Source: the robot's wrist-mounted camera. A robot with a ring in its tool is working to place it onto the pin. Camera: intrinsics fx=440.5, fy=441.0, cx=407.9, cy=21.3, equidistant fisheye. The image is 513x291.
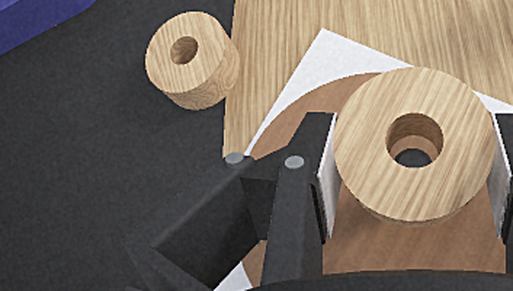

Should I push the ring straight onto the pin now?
Yes. It's lined up and straight, so slide it straight on.
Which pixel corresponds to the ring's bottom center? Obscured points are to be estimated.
(413, 159)
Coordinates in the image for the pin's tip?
(412, 166)
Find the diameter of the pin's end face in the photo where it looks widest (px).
30 px
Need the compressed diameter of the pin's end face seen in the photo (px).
29 px
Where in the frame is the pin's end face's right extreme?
(427, 166)
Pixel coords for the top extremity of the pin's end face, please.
(412, 151)
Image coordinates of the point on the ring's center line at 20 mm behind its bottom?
(414, 141)
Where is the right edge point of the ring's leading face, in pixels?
(483, 157)
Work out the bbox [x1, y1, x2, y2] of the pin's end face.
[397, 151, 427, 180]
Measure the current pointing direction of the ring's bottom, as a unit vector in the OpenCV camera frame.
[0.01, 0.53, 0.85]
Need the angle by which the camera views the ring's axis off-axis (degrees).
14°
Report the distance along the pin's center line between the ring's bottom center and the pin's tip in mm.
Can't tell exactly from nearly end-on: about 2 to 18 mm. A side view would settle it.
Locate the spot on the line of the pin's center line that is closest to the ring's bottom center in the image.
(412, 159)
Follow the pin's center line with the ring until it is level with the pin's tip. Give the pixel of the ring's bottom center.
(414, 166)
